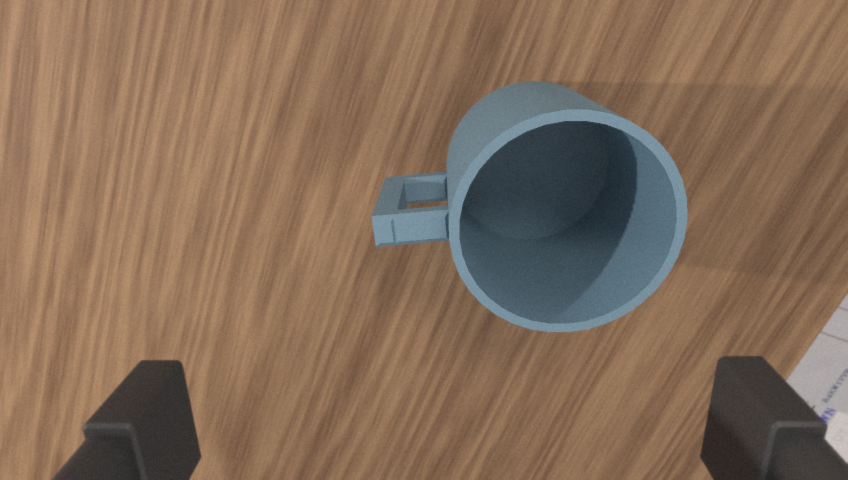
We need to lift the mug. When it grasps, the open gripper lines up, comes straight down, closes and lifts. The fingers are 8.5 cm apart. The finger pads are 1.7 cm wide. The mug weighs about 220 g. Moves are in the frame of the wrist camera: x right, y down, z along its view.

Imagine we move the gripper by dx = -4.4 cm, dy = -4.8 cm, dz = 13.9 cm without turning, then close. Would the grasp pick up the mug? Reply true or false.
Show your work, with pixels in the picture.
Open fingertips: (222, 192) and (430, 188)
Their height above the table: 4.8 cm
Way in: a finger hits the mug at (449, 238).
Answer: false

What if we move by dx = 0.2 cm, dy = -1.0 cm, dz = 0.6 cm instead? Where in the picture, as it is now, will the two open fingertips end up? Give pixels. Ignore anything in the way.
(219, 341) and (700, 337)

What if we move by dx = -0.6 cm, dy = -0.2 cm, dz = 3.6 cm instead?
(231, 354) and (603, 351)
